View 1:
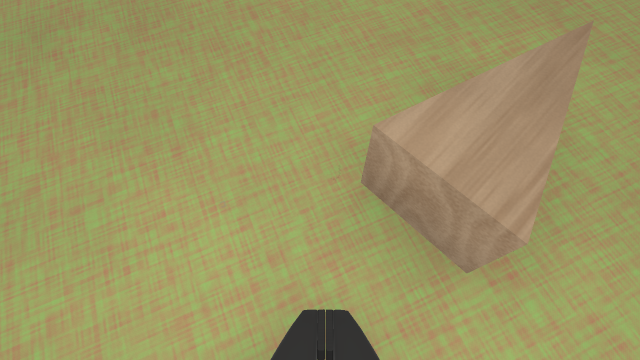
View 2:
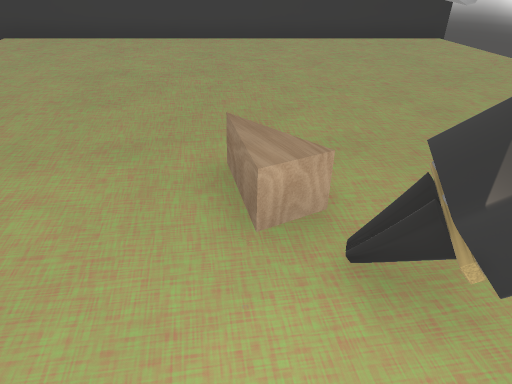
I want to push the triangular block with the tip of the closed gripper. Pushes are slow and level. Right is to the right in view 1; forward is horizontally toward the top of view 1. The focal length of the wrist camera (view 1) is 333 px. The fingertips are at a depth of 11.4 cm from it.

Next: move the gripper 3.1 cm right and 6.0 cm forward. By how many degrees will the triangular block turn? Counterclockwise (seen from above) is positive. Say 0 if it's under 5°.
-17
